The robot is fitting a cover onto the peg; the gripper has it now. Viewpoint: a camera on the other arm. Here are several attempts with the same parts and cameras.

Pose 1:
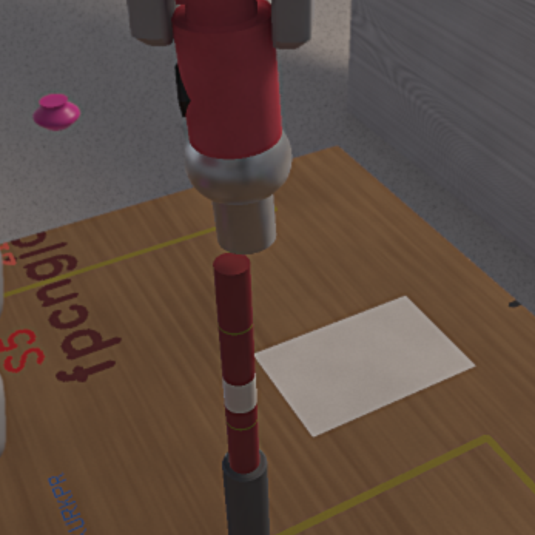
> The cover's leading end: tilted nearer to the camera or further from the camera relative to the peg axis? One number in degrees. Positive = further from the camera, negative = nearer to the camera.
0
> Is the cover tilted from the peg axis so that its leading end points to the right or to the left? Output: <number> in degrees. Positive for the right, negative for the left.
+3
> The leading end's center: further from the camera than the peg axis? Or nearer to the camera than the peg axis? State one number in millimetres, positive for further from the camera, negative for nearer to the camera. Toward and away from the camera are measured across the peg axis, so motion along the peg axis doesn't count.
-0.5
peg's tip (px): (231, 263)
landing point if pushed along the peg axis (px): (248, 263)

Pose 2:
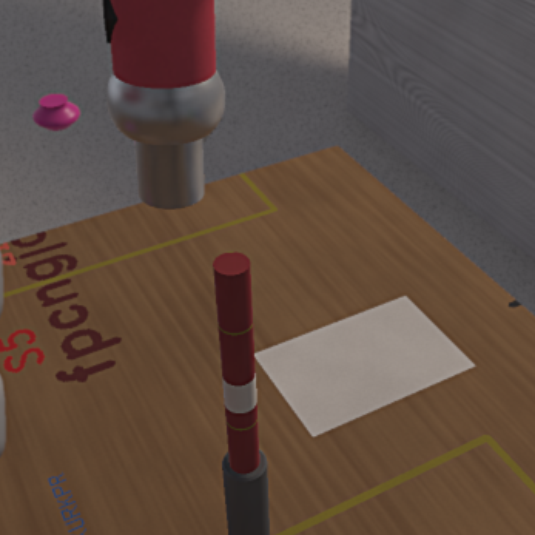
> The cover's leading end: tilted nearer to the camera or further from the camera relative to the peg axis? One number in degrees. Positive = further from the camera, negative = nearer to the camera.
-5
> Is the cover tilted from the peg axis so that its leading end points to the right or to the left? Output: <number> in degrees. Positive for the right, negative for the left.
-3
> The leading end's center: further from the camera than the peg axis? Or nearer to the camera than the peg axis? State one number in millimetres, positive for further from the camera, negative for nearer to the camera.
-5.9
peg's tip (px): (231, 263)
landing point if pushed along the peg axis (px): (182, 286)

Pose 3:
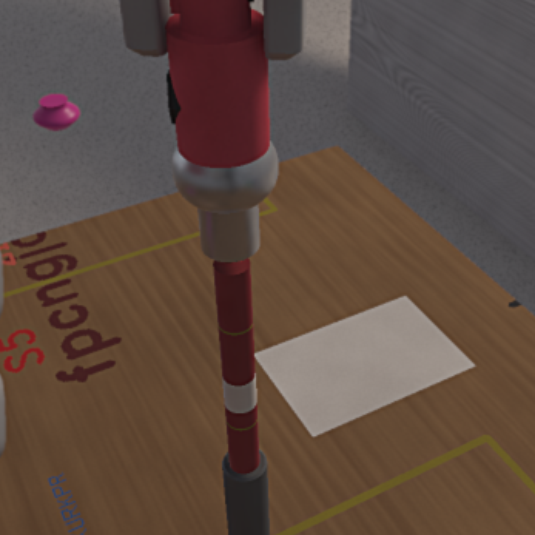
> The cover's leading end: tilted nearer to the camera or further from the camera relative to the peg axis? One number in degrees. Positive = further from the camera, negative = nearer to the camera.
0
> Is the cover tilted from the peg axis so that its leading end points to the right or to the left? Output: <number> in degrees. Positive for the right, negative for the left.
0
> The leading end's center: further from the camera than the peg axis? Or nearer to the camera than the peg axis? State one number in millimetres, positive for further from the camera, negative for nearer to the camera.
0.0
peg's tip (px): (231, 263)
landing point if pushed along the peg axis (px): (231, 263)
